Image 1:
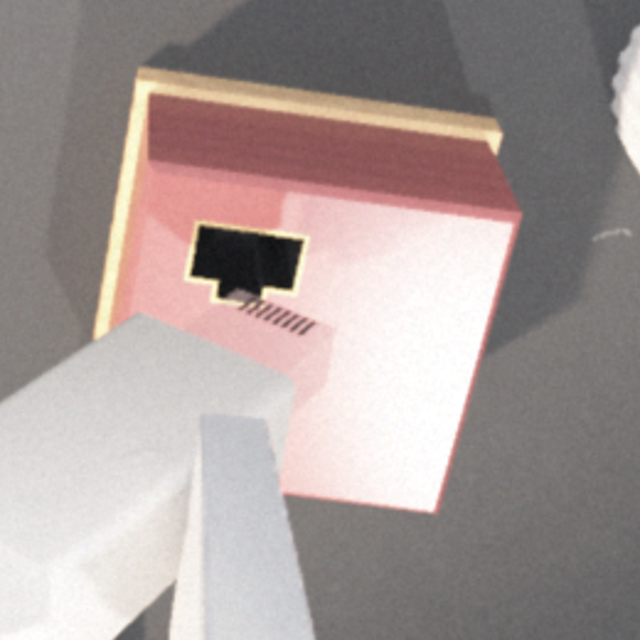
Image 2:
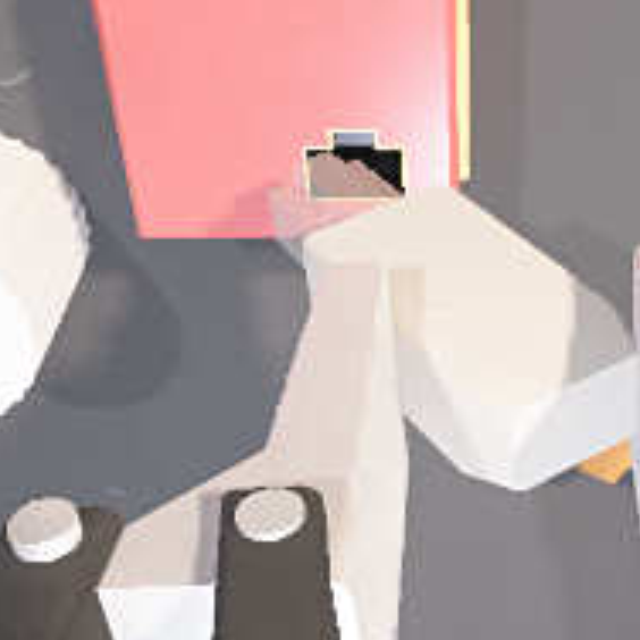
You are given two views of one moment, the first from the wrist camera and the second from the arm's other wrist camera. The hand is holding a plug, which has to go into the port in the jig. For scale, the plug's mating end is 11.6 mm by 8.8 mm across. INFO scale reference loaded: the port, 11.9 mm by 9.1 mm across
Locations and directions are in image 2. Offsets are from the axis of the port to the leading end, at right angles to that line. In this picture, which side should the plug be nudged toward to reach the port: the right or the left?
It should be nudged toward the right.
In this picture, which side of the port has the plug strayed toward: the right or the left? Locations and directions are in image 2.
It has strayed toward the left.
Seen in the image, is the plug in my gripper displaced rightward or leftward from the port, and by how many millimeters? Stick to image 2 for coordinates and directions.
Leftward, 4 mm
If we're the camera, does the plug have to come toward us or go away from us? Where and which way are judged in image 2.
away from us
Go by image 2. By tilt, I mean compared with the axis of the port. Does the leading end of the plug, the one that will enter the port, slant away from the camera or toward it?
away
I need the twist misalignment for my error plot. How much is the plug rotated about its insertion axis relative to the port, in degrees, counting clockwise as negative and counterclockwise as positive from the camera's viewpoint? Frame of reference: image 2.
3°
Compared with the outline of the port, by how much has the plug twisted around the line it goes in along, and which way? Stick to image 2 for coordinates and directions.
Anticlockwise, 3°.
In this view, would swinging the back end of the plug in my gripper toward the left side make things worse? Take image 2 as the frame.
No
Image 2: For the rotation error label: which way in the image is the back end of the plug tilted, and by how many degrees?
Right, 33°
